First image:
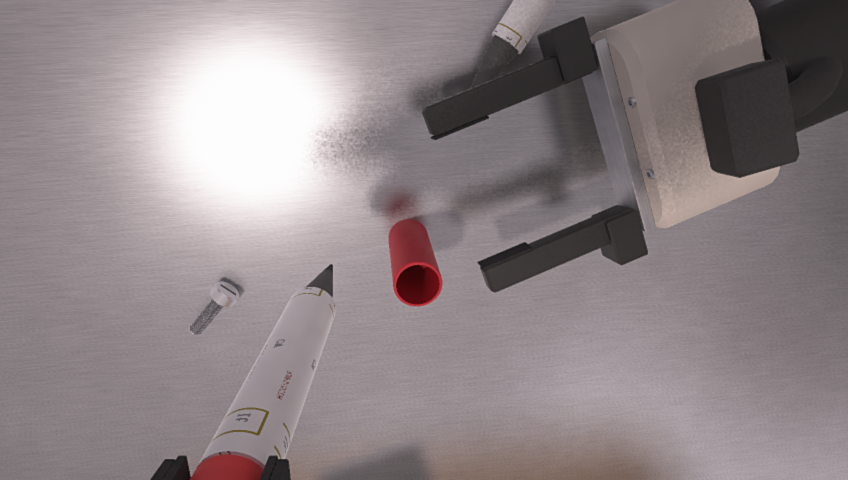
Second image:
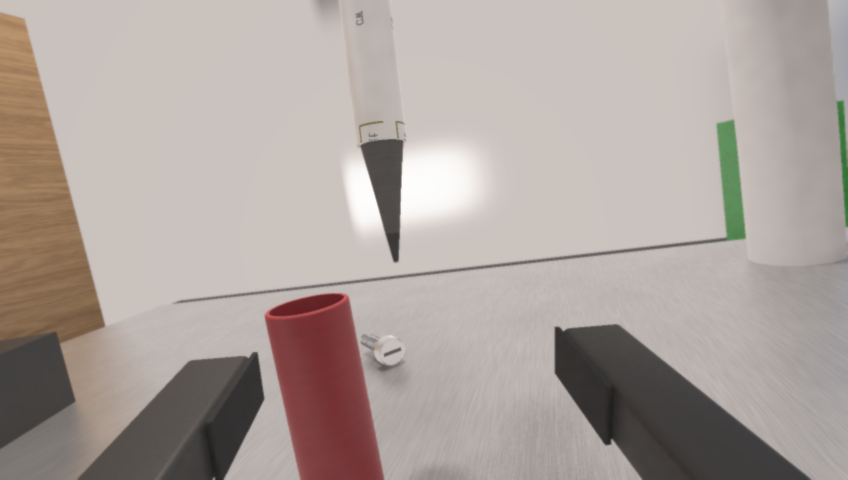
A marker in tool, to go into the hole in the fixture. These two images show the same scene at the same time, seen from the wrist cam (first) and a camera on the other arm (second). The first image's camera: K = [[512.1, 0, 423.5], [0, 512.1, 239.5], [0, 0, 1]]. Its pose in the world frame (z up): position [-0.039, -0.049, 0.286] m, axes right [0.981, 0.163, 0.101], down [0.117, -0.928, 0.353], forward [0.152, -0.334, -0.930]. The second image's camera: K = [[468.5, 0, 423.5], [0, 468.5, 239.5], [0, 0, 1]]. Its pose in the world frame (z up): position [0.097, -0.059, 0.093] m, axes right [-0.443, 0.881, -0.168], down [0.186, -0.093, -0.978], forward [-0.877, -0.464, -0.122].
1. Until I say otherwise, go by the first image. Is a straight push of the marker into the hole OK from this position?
No. Tilt the marker's rear end 6° right, pivoting on its leading end. Move the marker 40.3 mm right and 12.5 mm away from the camera. Then slide it straight in.
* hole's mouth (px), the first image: (418, 284)
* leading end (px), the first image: (331, 265)
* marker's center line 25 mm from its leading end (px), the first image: (320, 288)
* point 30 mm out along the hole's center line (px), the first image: (424, 315)
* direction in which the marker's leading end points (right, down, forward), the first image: [0.00, -0.33, 0.94]
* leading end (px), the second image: (396, 262)
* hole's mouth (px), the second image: (307, 304)
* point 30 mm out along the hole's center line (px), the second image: (285, 200)
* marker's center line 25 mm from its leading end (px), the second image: (387, 192)
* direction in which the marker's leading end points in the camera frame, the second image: [0.12, 0.99, 0.03]
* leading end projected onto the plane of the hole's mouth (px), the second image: (397, 268)
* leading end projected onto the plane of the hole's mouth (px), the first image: (331, 264)
